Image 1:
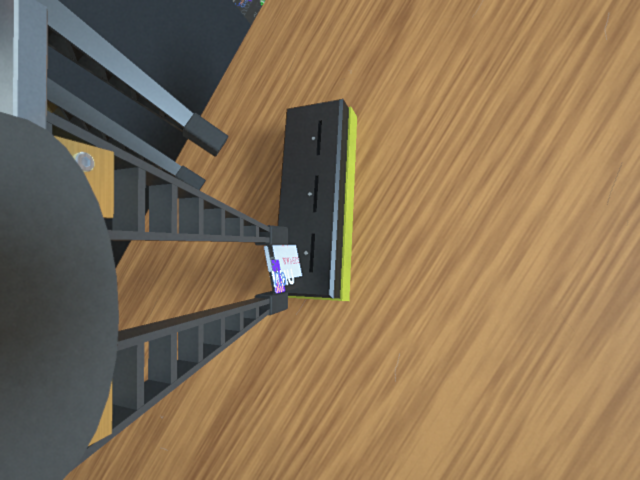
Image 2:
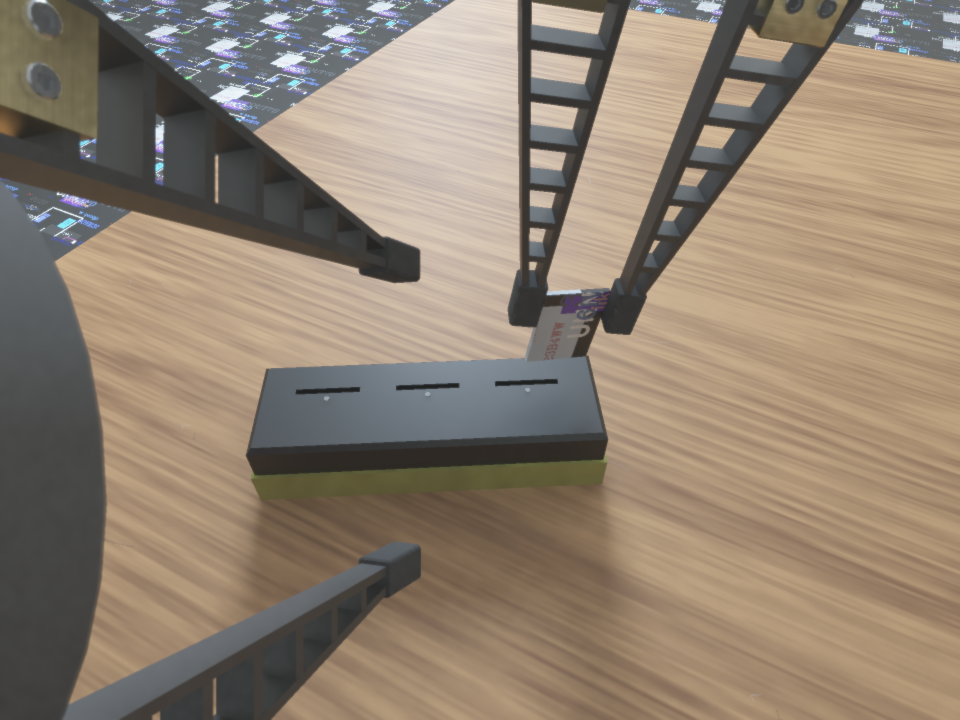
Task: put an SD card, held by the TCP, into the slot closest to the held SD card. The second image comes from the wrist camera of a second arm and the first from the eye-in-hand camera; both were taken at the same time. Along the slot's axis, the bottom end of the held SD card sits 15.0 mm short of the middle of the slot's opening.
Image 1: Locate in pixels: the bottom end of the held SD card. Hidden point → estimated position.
(298, 266)
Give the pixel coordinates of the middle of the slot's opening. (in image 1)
(312, 252)
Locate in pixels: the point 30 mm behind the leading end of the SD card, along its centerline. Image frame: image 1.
(272, 269)
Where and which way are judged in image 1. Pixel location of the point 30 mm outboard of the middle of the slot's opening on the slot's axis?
(289, 245)
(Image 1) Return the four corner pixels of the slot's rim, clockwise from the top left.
(311, 233), (315, 233), (312, 272), (309, 272)
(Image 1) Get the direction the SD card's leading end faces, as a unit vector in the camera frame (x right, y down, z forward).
[0.38, 0.02, 0.92]
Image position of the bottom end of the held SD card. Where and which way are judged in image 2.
(555, 357)
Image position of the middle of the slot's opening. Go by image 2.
(526, 382)
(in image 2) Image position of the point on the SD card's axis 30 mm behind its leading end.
(576, 295)
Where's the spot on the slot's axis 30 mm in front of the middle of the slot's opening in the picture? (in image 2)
(530, 326)
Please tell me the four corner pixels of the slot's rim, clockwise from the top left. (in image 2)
(494, 381), (557, 378), (558, 383), (495, 386)
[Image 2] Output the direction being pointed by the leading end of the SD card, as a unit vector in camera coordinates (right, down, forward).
[-0.16, 0.69, 0.71]
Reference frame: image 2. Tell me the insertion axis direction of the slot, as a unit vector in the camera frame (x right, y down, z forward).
[0.00, 0.69, 0.73]
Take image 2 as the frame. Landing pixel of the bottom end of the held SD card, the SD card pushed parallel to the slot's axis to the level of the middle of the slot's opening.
(552, 384)
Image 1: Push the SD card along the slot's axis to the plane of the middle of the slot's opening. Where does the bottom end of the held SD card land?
(308, 268)
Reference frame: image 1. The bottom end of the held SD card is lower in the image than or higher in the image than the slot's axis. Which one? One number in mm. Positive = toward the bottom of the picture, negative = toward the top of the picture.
+9.9
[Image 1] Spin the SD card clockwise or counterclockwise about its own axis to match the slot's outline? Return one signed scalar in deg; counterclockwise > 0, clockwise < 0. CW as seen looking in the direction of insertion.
-12.3
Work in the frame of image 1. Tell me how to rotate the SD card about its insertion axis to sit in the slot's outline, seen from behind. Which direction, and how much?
Clockwise, 12.3 degrees
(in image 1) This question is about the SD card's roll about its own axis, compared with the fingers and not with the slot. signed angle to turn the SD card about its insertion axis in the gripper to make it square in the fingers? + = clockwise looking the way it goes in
+12.3°
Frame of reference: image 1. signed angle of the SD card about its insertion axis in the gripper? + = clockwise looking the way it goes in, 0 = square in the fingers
-12.3°
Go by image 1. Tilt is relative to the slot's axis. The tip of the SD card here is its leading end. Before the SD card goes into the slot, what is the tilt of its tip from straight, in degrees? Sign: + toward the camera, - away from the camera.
-2.6°
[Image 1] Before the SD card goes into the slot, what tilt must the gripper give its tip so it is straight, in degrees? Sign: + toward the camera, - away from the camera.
+2.6°
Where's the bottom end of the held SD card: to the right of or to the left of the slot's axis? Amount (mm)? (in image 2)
Right, 9.9 mm
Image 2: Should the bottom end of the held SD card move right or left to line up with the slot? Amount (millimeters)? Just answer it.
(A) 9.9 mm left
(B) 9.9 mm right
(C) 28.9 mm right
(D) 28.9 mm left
A
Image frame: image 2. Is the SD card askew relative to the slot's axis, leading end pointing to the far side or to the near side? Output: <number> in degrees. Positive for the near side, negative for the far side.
+2.1
